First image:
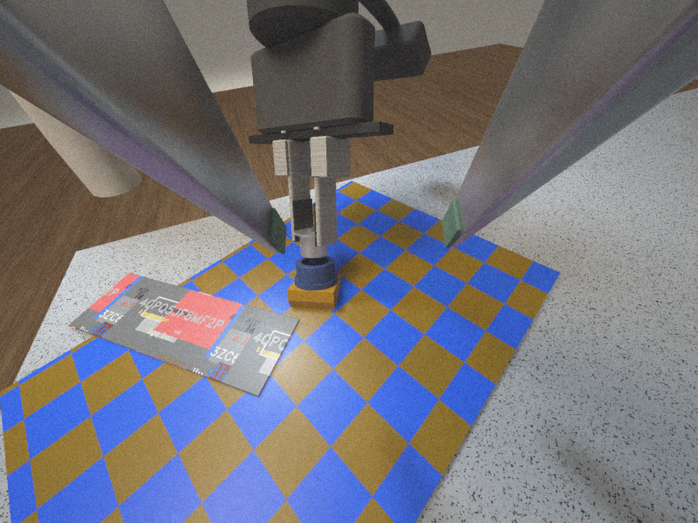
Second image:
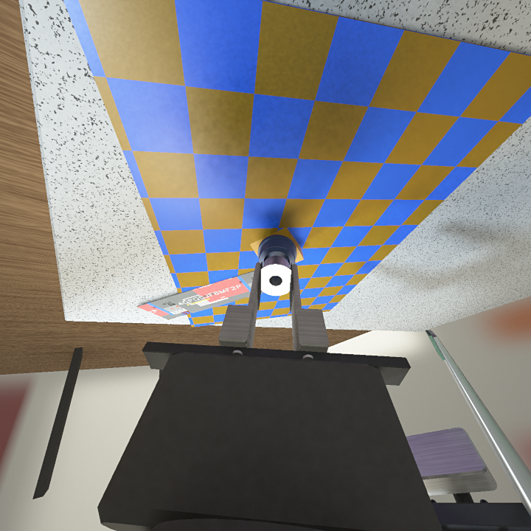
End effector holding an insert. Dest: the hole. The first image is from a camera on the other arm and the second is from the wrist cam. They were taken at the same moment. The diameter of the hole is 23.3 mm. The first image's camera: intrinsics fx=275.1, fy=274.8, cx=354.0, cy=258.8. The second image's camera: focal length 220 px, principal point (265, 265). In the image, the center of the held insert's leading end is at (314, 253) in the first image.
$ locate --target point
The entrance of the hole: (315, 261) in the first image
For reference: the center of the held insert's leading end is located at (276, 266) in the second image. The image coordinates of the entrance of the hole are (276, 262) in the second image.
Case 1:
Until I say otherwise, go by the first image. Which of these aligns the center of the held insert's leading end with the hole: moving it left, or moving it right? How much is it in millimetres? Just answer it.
0 mm
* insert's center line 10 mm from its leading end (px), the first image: (314, 242)
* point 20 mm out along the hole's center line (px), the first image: (313, 237)
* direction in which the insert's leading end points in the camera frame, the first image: [0.00, 0.95, 0.32]
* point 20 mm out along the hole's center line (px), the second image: (276, 276)
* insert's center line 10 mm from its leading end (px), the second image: (276, 273)
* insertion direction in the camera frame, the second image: [0.07, -0.55, 0.83]
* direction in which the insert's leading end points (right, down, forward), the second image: [0.06, -0.55, 0.83]
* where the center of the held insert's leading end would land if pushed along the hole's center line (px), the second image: (276, 262)
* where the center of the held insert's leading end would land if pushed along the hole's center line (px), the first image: (314, 261)
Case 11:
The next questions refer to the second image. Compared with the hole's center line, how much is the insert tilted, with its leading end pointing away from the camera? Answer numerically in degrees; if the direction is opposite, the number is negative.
0
